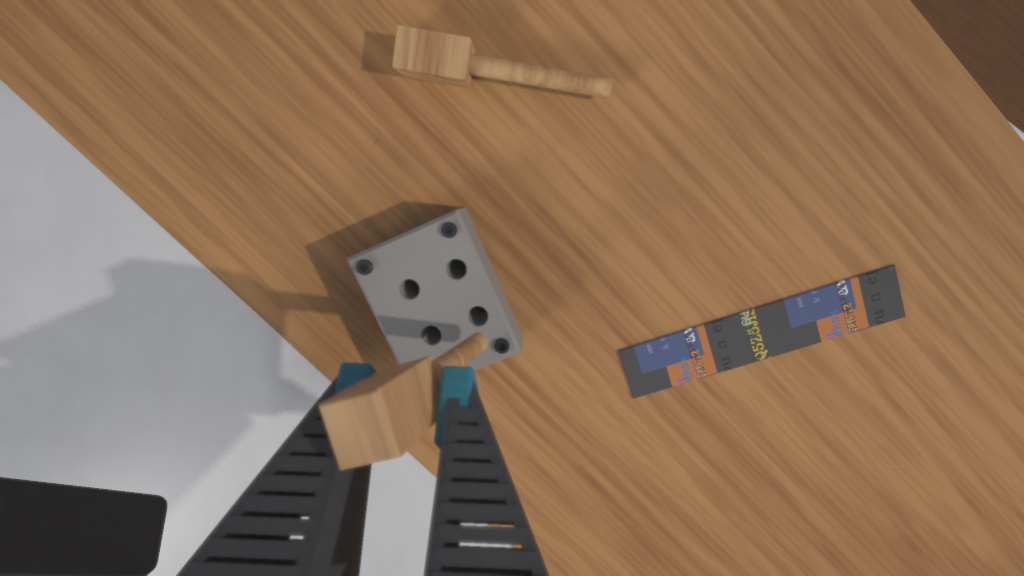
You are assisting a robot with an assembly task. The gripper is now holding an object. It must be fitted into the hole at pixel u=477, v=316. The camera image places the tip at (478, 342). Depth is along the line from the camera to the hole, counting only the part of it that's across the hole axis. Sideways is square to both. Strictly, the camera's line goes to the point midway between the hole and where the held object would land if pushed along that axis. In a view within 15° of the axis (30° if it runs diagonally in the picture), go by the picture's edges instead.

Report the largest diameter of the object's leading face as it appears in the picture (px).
20
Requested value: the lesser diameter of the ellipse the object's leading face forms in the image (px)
18
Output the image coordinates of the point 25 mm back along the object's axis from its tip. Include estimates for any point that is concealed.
(453, 361)
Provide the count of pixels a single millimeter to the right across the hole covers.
2.8
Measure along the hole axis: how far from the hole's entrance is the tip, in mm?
8.7 mm
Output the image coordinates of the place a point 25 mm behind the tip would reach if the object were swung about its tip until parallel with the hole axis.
(469, 367)
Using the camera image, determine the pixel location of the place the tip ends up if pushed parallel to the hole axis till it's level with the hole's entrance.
(480, 335)
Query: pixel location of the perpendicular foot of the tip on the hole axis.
(474, 322)
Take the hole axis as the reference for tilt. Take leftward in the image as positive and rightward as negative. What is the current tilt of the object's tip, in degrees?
-12°
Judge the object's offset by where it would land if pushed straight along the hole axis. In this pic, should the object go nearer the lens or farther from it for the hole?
Nearer
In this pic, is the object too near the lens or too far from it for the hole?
Too far
